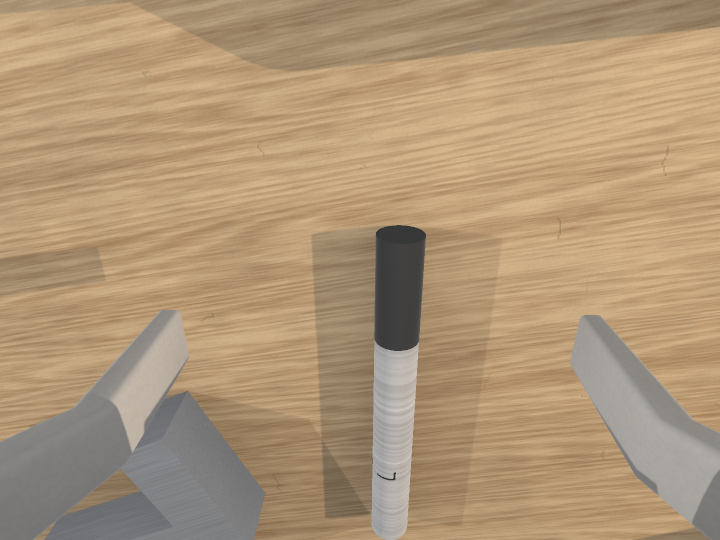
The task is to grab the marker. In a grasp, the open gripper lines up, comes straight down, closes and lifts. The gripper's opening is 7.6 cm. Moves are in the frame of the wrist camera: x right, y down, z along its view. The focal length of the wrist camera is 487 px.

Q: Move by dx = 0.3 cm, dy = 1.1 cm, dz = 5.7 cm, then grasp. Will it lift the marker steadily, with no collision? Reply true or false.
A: false
